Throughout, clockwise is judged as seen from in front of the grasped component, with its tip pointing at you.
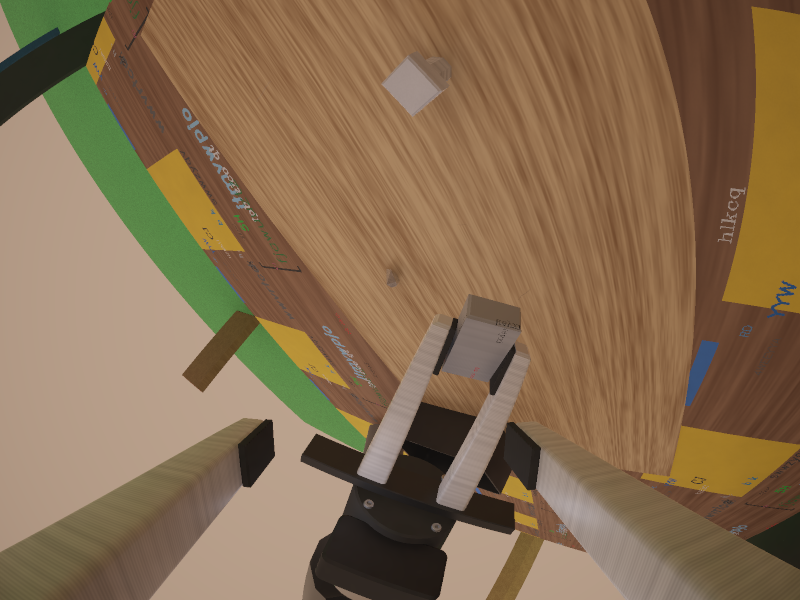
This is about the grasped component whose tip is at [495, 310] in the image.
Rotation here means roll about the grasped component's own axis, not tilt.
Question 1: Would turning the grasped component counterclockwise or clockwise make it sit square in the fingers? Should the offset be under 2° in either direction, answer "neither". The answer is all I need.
clockwise
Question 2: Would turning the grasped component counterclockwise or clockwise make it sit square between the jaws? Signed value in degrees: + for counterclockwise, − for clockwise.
-7
